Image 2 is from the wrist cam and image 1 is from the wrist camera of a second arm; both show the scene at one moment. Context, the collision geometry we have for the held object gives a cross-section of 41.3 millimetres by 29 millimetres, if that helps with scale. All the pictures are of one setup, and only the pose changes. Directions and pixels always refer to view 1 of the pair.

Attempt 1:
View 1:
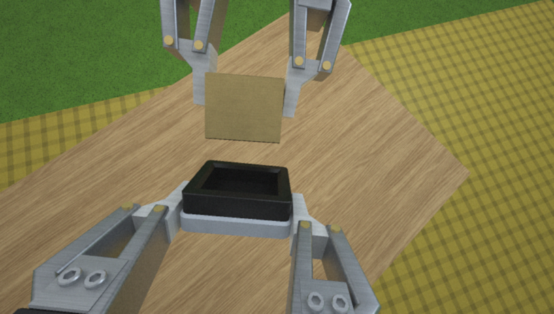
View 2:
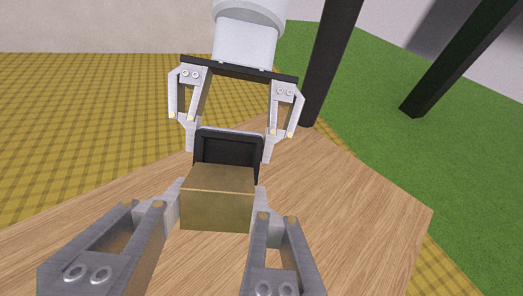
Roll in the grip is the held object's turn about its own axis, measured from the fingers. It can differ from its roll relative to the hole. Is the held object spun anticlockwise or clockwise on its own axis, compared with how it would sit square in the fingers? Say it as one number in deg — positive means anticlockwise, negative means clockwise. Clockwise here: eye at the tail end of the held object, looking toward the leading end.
-1

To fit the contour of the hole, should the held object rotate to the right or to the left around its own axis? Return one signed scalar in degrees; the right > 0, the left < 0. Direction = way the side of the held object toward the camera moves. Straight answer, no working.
0

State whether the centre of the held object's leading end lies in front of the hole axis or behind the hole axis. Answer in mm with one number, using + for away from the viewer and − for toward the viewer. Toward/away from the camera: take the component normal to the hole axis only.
+12

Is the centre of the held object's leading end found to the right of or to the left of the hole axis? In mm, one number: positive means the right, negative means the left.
0

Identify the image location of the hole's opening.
x=243, y=177

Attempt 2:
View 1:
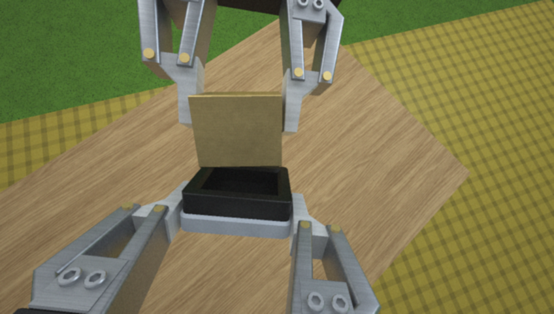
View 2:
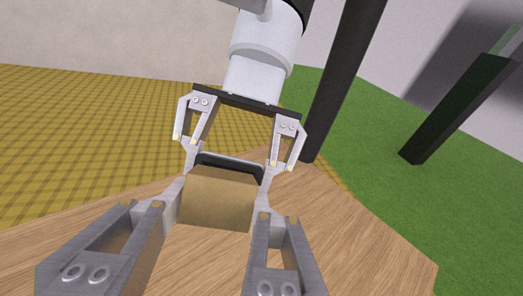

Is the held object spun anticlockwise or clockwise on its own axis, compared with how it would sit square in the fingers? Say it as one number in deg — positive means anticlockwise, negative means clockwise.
-5

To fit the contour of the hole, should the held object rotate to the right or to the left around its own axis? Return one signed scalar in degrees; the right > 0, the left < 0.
-1

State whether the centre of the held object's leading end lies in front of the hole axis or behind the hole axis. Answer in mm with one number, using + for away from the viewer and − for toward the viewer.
-3

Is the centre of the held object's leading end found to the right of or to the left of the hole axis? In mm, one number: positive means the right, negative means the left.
0

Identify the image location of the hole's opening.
x=243, y=177

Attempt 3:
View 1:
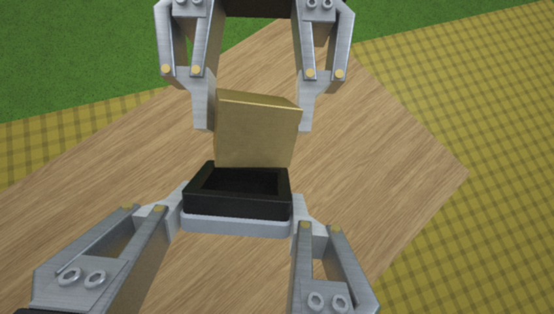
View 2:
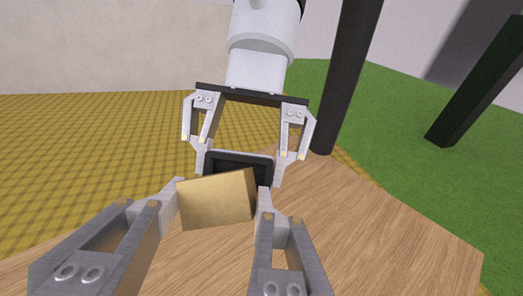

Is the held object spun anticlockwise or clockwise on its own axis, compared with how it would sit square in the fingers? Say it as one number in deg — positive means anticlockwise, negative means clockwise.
+18

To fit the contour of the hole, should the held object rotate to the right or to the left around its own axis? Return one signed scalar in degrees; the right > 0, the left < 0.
-18

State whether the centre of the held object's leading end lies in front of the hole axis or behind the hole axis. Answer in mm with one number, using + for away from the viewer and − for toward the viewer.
+4

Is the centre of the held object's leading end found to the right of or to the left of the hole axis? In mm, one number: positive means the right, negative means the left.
+3

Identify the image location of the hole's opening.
x=243, y=177

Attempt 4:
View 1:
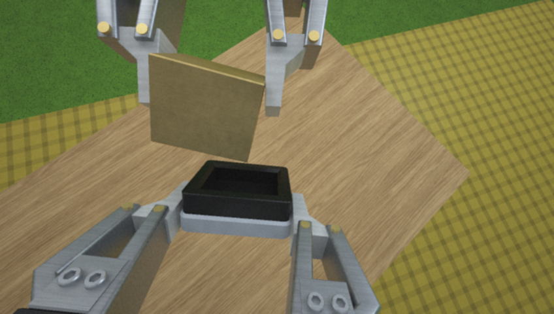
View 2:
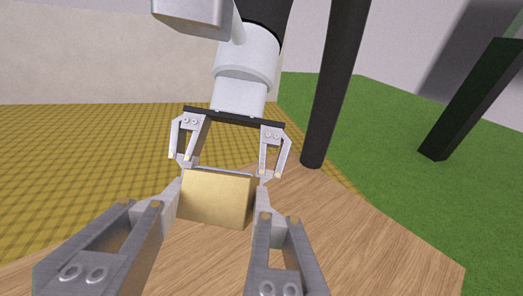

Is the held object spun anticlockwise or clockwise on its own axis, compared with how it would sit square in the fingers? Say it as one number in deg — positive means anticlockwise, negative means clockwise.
-1

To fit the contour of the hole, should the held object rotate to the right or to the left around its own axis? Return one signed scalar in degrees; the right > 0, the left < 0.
-1

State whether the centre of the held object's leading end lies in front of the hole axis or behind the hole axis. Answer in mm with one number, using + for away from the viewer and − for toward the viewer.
-9

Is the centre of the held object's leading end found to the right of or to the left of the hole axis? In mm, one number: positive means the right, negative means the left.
-18

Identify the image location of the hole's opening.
x=243, y=177

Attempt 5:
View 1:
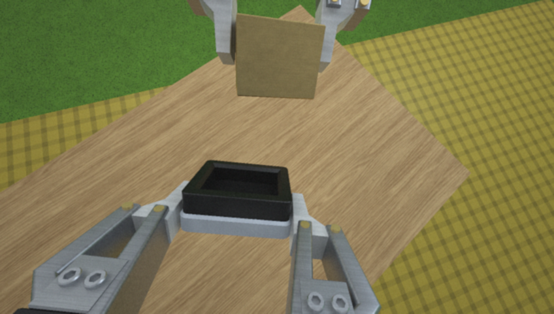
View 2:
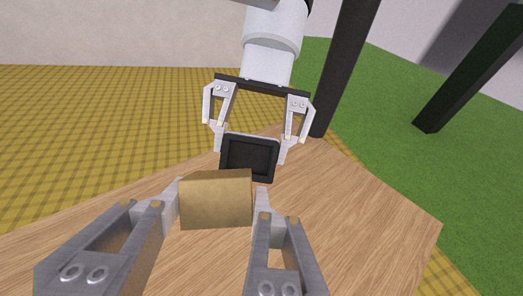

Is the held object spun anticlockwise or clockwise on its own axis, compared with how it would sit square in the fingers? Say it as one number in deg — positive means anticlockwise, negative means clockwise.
+10

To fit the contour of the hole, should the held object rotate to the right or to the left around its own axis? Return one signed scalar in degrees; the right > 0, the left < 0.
-12

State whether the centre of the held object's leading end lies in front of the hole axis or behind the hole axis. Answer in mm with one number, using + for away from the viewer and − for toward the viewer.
+14

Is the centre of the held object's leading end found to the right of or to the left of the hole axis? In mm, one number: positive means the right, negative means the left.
+13

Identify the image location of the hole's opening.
x=243, y=177
